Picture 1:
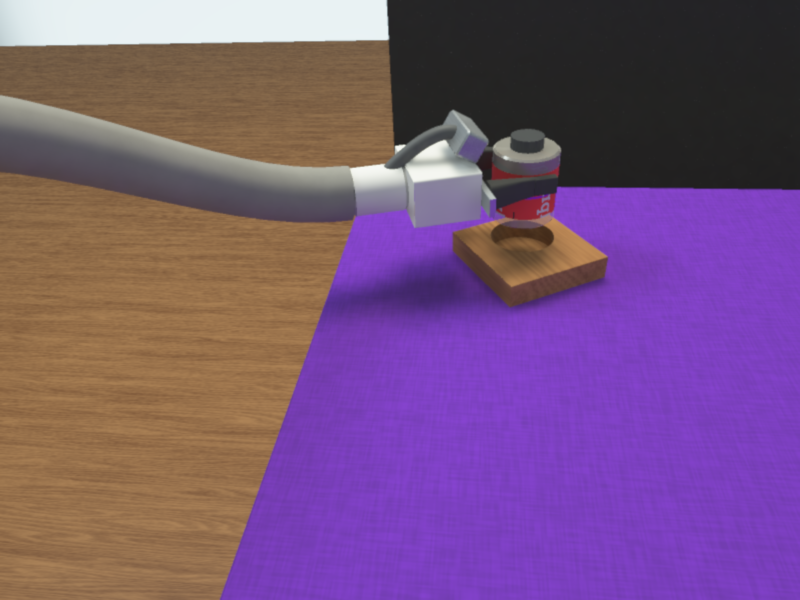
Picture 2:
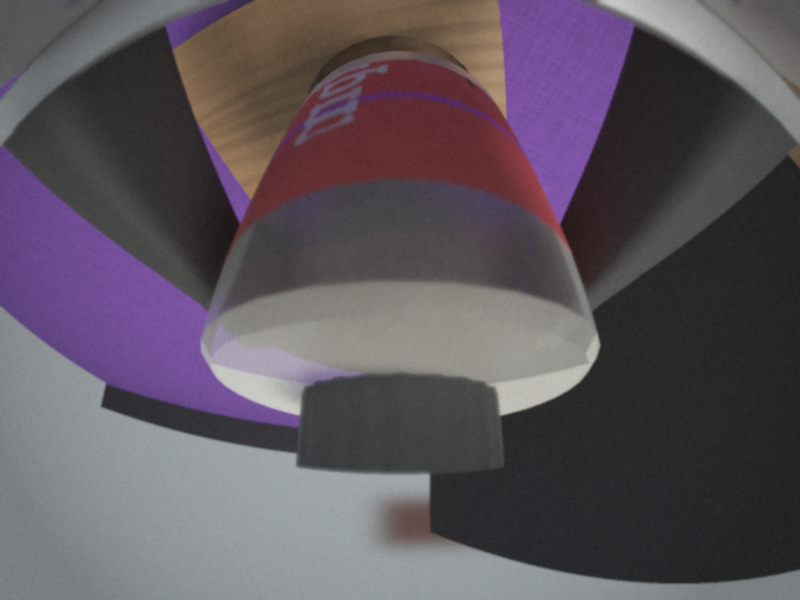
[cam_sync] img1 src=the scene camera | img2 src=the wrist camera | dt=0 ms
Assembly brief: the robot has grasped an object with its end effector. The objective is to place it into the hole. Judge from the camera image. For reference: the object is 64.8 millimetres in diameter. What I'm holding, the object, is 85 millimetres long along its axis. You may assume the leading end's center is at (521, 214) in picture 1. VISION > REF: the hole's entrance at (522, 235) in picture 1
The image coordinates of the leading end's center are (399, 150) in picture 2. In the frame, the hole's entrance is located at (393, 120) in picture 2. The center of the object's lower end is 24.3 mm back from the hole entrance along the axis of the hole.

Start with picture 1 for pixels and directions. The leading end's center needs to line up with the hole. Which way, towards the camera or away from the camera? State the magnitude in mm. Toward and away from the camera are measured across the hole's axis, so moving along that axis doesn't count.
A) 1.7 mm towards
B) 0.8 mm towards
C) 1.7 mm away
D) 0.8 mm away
A

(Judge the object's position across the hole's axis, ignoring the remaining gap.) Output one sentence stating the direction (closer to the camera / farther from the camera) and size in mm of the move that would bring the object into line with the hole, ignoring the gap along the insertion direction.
Move it 1.7 mm closer to the camera.
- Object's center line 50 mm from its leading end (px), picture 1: (525, 169)
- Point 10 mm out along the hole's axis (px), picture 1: (522, 227)
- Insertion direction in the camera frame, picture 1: [0.04, 0.81, 0.59]
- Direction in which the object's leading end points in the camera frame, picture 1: [0.04, 0.81, 0.59]
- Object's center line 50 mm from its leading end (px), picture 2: (399, 284)
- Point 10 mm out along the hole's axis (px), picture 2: (392, 132)
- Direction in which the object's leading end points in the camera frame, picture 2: [0.00, -0.86, 0.51]
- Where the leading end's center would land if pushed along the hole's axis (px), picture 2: (399, 117)
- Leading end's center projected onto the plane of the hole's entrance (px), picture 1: (520, 234)
